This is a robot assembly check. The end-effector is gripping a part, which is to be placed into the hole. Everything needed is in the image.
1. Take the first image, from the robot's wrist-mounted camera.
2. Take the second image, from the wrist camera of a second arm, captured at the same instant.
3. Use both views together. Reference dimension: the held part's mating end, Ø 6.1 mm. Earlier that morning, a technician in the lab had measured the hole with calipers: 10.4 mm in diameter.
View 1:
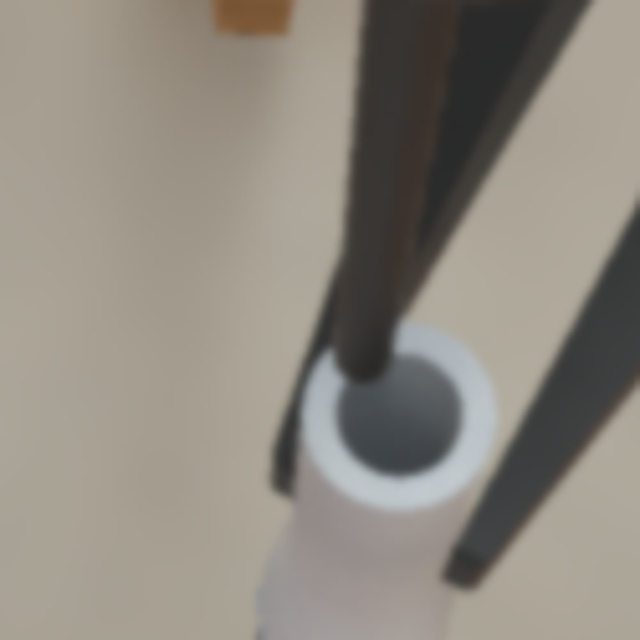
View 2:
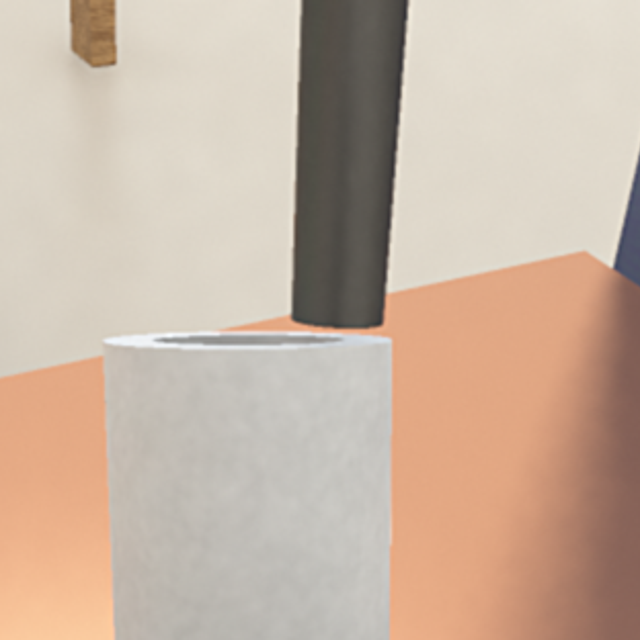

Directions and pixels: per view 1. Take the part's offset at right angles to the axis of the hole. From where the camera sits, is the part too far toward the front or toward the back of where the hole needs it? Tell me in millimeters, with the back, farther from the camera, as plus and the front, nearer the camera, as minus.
+3.8 mm

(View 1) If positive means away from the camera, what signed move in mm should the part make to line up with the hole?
-3.8 mm

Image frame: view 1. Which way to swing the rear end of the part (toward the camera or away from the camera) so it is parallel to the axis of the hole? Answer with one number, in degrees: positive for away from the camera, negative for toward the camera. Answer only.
-7.0
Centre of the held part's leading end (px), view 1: [362, 355]
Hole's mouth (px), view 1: [399, 414]
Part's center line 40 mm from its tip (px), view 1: [404, 50]
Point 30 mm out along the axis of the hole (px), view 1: [434, 265]
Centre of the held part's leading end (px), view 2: [337, 321]
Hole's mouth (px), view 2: [248, 339]
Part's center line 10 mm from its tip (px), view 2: [348, 121]
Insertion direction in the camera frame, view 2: [0.00, 0.97, 0.22]
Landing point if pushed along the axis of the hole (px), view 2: [337, 342]
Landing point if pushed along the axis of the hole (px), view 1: [361, 360]
